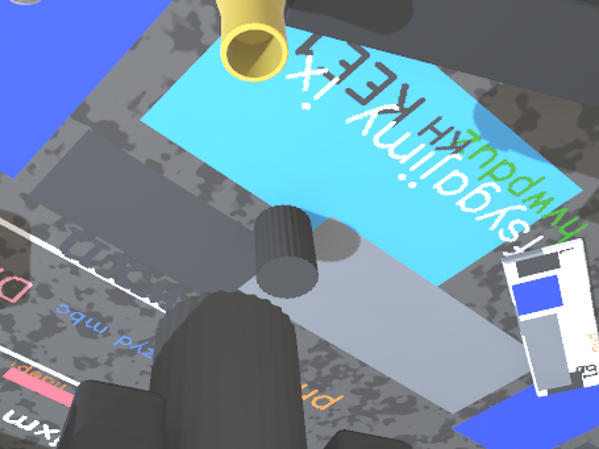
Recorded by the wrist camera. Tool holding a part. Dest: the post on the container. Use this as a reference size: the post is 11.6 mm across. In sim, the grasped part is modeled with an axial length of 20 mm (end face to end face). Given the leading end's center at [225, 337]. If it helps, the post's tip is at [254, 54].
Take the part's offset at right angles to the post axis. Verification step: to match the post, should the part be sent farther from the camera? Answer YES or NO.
NO
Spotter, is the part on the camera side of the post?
No
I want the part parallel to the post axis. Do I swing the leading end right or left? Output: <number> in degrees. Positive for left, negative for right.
0
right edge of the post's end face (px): [288, 53]
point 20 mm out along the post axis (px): [259, 125]
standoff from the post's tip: 42.6 mm
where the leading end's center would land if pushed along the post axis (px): [227, 129]
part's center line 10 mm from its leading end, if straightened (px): [225, 418]
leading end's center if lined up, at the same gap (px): [266, 247]
